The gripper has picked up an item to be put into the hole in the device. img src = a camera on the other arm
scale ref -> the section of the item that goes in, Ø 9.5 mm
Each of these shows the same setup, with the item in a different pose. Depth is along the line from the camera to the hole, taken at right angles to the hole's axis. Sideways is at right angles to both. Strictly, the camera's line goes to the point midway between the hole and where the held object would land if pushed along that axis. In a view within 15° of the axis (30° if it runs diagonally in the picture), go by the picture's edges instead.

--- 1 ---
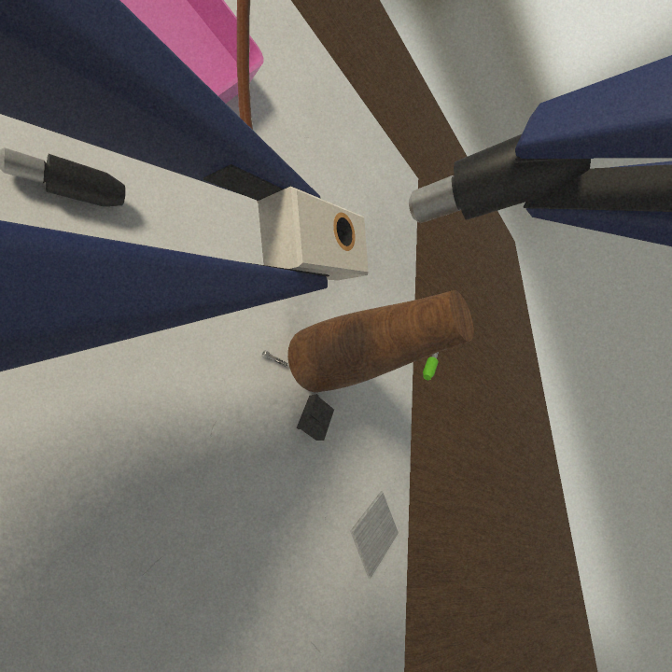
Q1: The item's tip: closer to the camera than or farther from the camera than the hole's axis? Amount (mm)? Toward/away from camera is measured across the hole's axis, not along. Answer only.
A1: Closer, 1.9 mm
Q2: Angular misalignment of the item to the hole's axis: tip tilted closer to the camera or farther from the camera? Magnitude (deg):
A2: Closer, 4°
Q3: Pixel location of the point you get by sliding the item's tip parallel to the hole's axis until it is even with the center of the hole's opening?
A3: [341, 229]
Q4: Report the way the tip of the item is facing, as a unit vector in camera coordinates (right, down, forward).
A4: [-0.82, 0.11, 0.56]

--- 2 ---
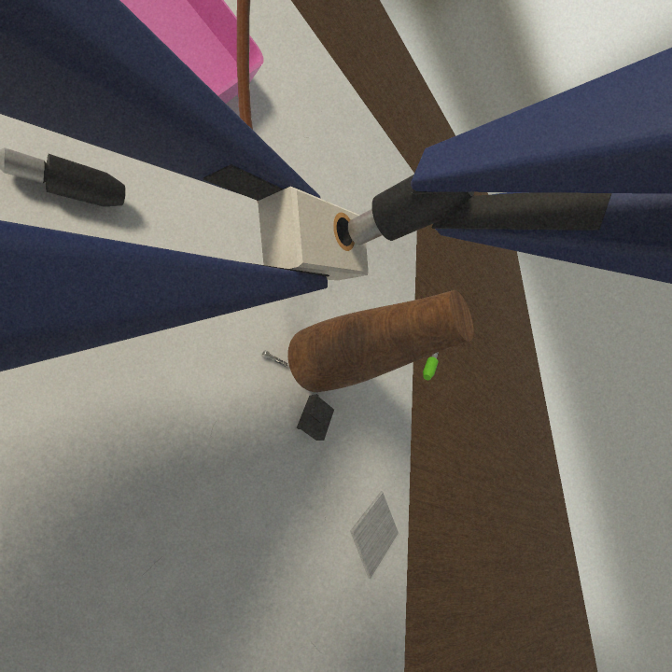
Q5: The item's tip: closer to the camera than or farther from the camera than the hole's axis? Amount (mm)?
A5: Farther, 3.7 mm
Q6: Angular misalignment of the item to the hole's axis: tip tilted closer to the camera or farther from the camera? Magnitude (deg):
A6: Farther, 2°
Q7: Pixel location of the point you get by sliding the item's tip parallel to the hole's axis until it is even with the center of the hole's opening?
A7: [350, 234]
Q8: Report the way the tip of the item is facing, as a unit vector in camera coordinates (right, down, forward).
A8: [-0.73, 0.16, 0.66]

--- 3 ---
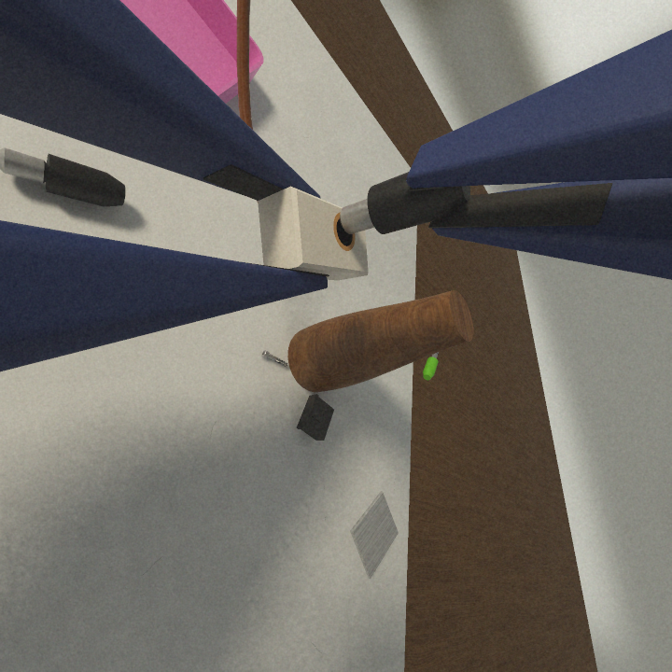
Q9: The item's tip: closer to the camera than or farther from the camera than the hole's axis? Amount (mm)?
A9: Farther, 1.5 mm
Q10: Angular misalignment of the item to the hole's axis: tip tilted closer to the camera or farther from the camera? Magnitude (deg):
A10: 0°
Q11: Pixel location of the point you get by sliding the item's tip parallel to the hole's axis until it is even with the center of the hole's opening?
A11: [344, 221]
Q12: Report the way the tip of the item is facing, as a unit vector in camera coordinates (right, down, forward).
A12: [-0.80, 0.04, 0.60]

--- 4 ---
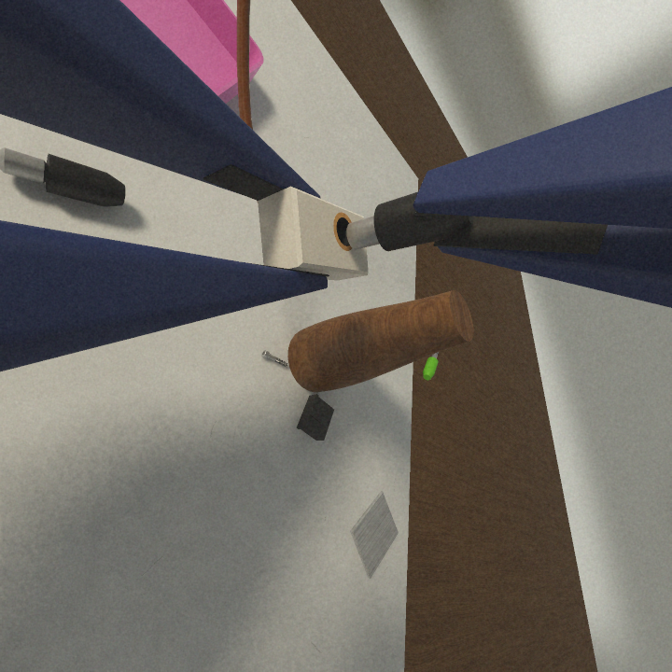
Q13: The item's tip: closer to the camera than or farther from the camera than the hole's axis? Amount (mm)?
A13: Farther, 2.5 mm
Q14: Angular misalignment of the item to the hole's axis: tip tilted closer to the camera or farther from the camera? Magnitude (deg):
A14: 0°
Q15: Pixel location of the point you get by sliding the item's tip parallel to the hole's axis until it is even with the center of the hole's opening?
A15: [349, 237]
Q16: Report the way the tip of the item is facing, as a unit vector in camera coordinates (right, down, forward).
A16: [-0.80, 0.03, 0.60]

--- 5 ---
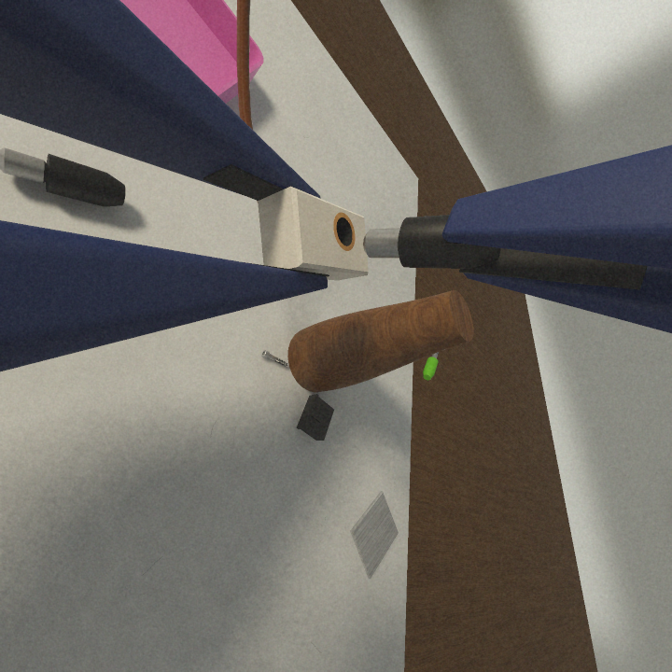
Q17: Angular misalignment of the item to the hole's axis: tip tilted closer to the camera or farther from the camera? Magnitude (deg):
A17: Closer, 2°
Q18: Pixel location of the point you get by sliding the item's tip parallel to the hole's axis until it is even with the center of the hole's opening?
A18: [348, 248]
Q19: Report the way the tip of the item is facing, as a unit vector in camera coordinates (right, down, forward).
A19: [-0.85, -0.13, 0.50]

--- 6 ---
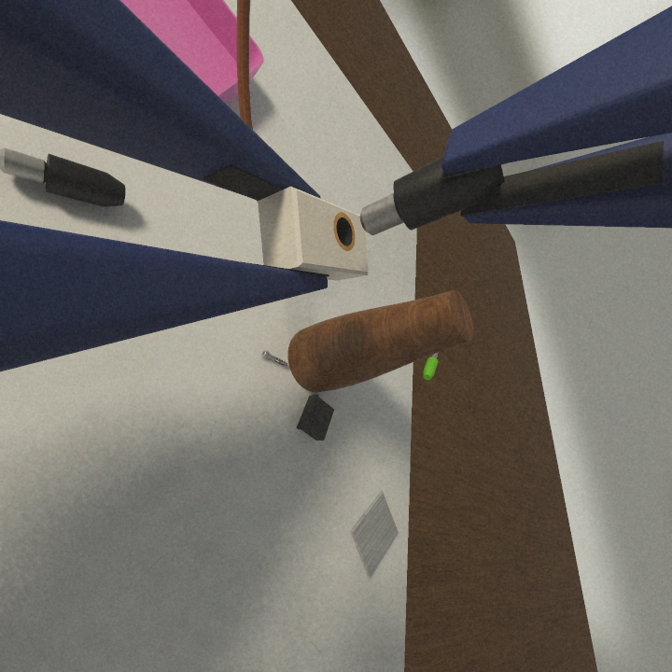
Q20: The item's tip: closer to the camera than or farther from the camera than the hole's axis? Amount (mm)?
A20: Closer, 1.3 mm
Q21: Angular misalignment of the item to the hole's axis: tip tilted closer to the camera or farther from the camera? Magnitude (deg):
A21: Closer, 7°
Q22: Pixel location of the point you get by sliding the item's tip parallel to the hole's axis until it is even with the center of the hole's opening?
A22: [342, 229]
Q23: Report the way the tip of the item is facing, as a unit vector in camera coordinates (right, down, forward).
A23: [-0.82, 0.20, 0.54]

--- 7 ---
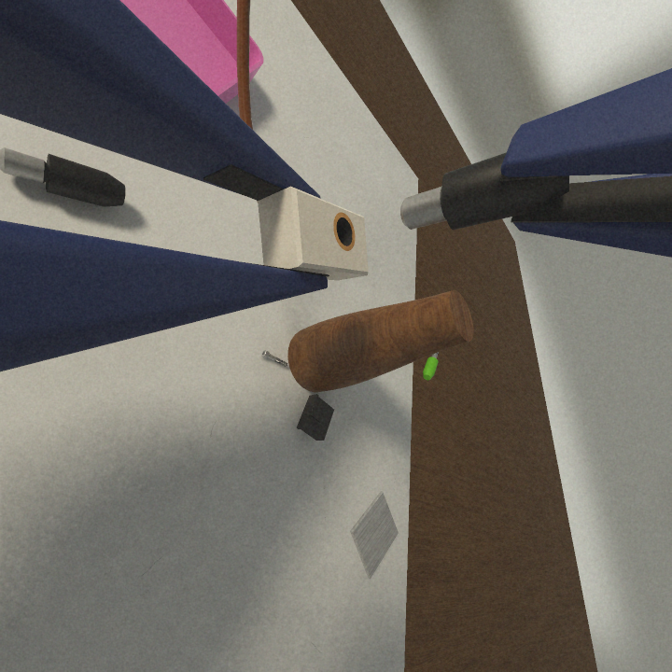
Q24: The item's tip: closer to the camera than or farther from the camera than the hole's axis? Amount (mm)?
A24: 0.0 mm
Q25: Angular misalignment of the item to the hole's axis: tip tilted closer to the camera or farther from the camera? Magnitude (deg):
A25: 0°
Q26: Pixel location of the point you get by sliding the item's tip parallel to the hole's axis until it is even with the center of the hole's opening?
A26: [344, 231]
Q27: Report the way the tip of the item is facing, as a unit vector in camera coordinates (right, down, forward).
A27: [-0.80, 0.03, 0.60]

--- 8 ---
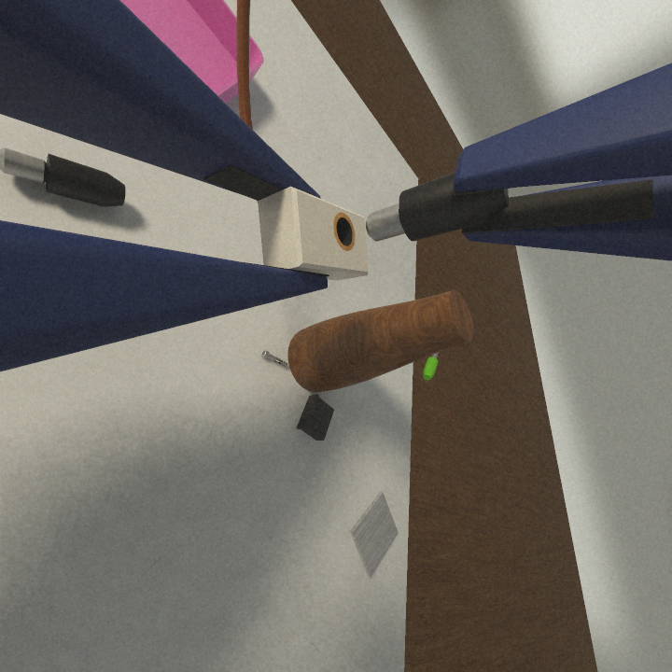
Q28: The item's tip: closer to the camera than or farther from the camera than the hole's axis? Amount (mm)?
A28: Farther, 1.3 mm
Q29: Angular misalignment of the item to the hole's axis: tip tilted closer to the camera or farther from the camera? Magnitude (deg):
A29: Closer, 1°
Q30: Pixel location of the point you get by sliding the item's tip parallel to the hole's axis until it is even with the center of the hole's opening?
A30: [347, 234]
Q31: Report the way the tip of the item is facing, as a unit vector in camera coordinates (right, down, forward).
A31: [-0.81, 0.07, 0.59]
